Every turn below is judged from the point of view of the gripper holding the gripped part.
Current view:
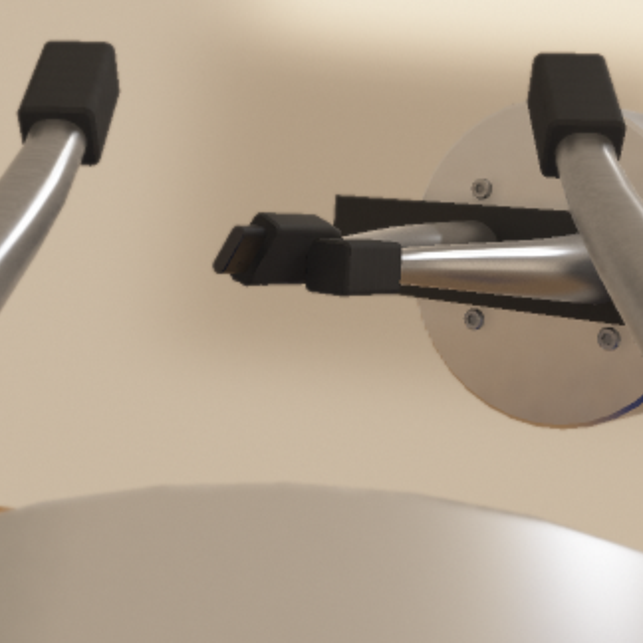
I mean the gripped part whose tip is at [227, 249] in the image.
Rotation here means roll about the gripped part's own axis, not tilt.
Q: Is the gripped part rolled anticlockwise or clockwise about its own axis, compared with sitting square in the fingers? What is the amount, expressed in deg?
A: Anticlockwise, 29 degrees
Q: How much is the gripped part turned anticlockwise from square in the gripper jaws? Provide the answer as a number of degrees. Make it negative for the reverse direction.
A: 29
